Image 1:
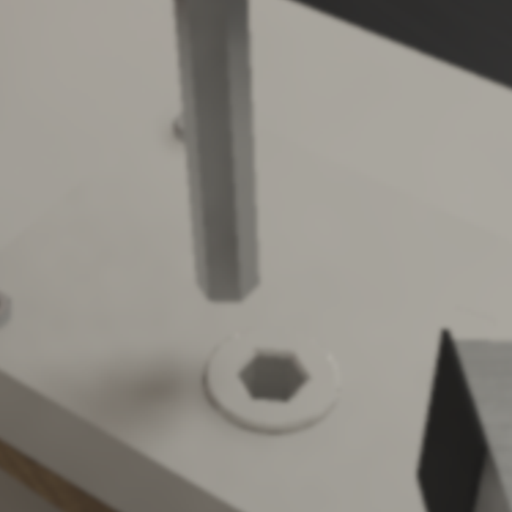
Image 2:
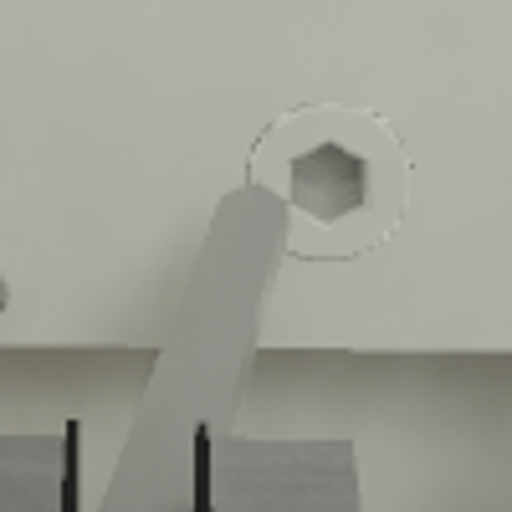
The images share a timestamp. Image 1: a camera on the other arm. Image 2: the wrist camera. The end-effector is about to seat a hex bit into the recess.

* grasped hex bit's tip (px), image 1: [227, 286]
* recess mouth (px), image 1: [271, 375]
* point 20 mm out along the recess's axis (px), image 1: [286, 232]
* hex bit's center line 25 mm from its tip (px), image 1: [215, 72]
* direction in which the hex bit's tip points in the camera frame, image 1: [0.10, 0.69, 0.71]
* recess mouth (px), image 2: [328, 185]
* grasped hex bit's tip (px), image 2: [254, 216]
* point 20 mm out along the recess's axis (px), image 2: [337, 274]
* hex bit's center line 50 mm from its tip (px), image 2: [159, 497]
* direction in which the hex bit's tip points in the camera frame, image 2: [0.16, -0.48, 0.86]
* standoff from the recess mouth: 8.8 mm
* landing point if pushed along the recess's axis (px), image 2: [254, 180]
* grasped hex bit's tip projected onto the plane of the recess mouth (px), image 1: [224, 346]

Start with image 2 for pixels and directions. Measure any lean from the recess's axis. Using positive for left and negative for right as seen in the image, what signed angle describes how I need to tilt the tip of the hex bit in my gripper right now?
7°

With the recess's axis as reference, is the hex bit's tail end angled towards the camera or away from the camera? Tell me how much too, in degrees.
towards, 1°

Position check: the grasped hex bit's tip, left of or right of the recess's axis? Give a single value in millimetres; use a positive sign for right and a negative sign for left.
-6.2

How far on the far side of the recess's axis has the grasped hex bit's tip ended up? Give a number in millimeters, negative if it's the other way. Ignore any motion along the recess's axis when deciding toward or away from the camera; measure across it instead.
-0.9

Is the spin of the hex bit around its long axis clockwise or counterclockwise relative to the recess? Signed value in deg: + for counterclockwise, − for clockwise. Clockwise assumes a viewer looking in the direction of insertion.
-1
